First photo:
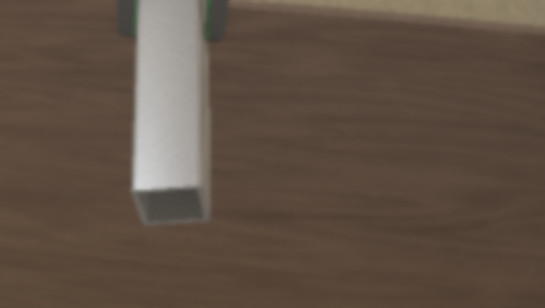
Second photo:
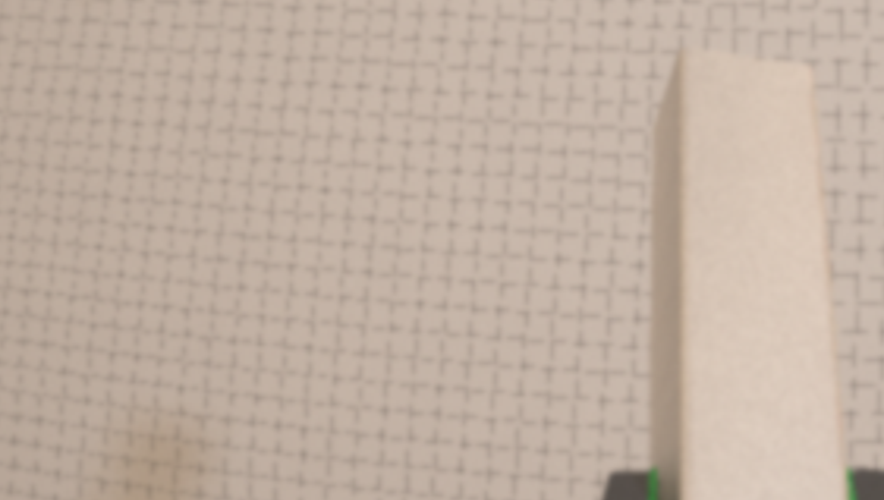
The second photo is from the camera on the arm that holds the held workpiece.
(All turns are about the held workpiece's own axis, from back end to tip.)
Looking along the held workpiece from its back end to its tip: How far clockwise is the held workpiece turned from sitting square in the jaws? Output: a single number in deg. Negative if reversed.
14

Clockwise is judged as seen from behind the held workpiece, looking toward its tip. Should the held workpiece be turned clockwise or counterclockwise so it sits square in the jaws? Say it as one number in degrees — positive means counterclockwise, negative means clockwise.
14

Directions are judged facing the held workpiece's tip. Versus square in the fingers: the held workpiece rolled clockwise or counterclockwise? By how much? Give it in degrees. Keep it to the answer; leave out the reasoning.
counterclockwise, 14 deg
